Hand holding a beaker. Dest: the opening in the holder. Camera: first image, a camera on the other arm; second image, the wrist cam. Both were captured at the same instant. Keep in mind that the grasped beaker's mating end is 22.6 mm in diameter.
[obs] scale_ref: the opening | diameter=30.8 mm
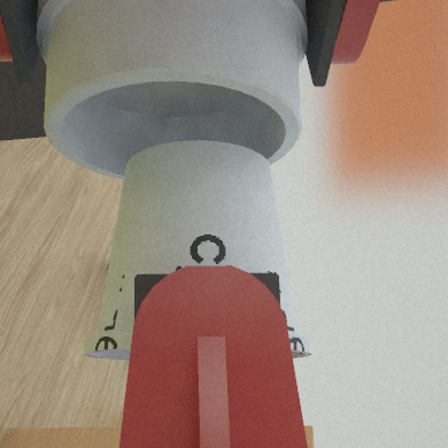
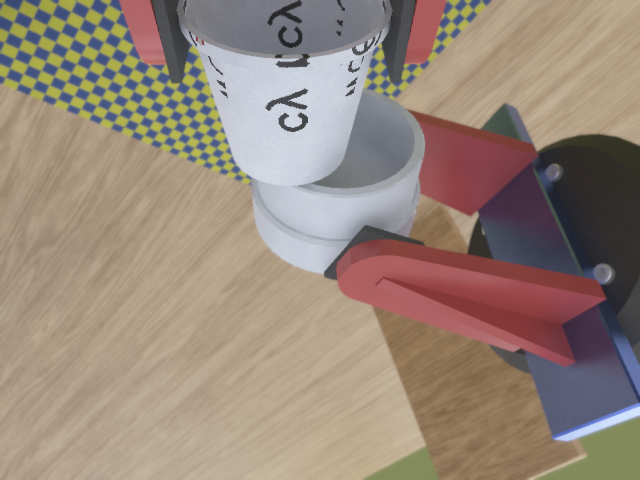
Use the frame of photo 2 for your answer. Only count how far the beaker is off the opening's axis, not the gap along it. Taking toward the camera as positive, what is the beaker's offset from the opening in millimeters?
4 mm

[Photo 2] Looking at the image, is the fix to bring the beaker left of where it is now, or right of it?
The fix is to bring it right.
